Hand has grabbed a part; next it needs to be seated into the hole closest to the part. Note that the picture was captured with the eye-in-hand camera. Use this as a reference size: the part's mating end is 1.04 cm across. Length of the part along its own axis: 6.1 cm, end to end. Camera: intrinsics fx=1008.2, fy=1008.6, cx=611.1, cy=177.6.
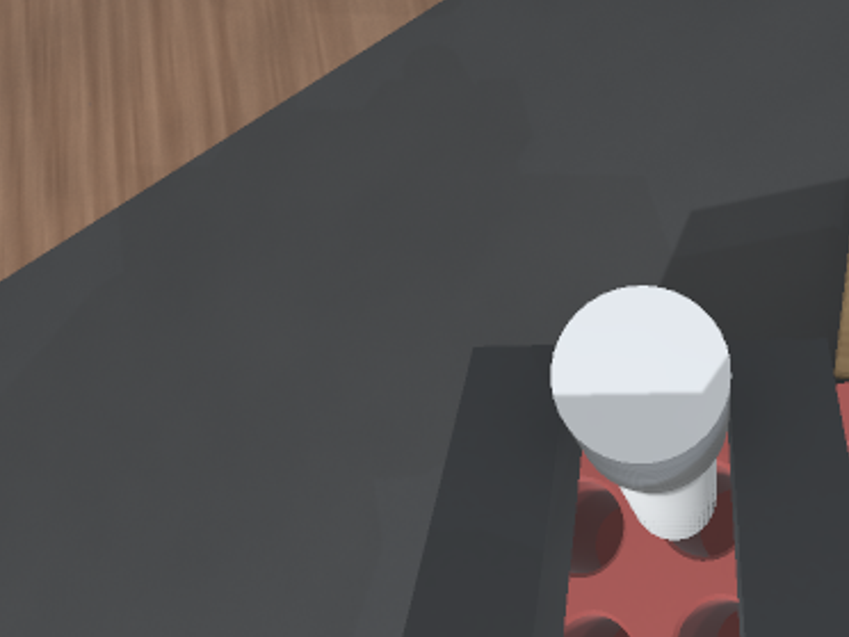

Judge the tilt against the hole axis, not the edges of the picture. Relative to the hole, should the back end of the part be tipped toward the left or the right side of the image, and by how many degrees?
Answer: Toward the left side, 11 degrees
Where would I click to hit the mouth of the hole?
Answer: (703, 508)
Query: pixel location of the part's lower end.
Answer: (674, 496)
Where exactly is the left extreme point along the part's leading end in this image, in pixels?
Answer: (636, 496)
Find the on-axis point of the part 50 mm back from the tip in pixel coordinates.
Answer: (649, 406)
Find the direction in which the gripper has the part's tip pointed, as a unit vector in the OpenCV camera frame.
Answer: [0.09, 0.43, 0.90]
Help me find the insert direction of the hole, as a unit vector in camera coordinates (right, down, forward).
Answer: [0.28, 0.41, 0.87]
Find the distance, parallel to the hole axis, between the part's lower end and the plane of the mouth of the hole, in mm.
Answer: Hard to tell from nearly end-on: roughly 7 to 22 mm. A look from the side would settle it.
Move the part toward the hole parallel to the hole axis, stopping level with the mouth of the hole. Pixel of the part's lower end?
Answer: (696, 509)
